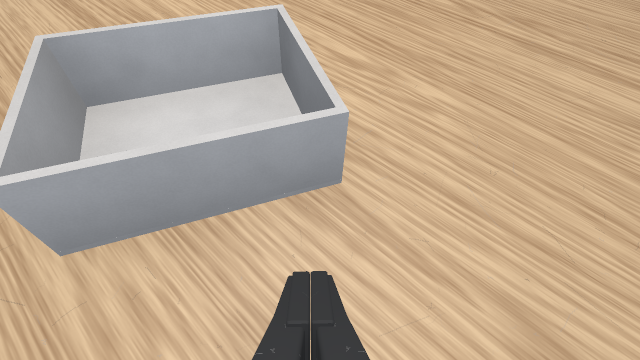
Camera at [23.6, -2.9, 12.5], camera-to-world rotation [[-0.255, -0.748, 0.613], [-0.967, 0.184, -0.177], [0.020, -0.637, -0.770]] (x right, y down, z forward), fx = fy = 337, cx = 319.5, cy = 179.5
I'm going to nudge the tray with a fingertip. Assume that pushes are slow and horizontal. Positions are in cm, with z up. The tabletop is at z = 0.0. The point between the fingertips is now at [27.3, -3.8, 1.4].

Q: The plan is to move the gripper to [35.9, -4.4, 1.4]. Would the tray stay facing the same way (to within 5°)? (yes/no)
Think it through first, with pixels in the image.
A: The push goes from [310, 309] to [279, 131].
In the image, it goes mostly up.
The center of mass is at [192, 119].
The push's line passes right of the center of mass.
Pushing up, right of the center of mass, turns it counterclockwise.
Answer: no

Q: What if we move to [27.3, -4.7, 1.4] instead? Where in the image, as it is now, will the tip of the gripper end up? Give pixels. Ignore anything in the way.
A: [336, 302]

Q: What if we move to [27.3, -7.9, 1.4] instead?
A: [423, 280]

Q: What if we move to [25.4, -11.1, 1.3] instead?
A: [536, 310]

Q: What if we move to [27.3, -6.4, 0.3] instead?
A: [379, 301]

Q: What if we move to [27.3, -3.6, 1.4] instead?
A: [304, 310]
